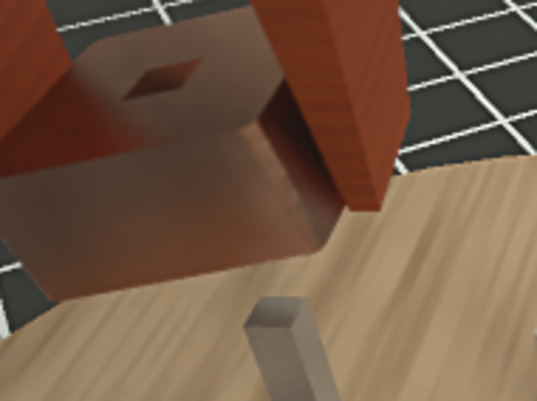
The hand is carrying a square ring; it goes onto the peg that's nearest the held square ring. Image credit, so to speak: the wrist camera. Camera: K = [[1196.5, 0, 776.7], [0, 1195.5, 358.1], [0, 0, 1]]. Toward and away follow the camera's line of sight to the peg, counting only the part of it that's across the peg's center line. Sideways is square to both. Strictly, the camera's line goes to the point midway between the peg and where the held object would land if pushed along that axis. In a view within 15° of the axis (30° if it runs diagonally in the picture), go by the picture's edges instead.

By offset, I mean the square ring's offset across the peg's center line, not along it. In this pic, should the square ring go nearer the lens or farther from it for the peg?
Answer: Nearer
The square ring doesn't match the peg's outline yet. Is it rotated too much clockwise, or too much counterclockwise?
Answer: It's rotated too much counterclockwise.
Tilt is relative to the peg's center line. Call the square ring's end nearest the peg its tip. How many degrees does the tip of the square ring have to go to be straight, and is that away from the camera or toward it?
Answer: 6°, away from the camera
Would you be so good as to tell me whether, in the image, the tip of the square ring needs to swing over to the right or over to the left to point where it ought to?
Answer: It needs to swing 11° over to the left.
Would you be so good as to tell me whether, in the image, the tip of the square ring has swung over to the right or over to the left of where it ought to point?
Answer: It has swung 11° over to the right.
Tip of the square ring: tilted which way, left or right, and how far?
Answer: 11° to the right
